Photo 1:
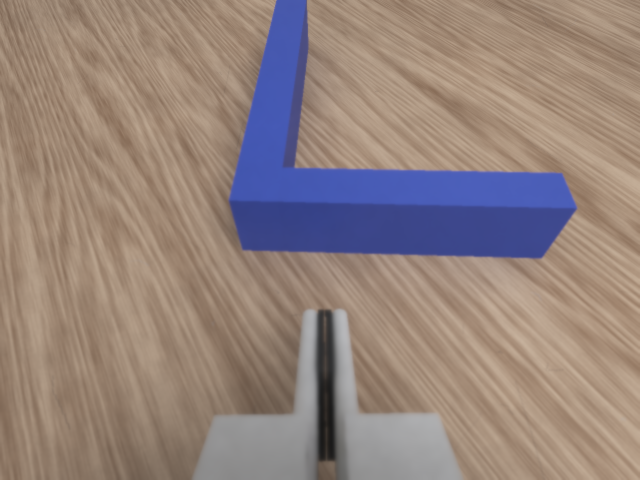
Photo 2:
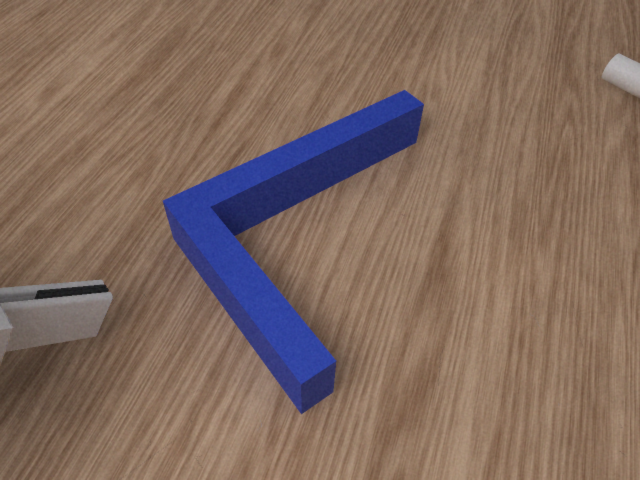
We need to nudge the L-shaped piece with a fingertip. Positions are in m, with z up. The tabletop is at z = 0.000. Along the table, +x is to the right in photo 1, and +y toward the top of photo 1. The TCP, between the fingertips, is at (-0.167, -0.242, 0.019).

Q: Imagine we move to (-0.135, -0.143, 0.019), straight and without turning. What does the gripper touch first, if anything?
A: The L-shaped piece
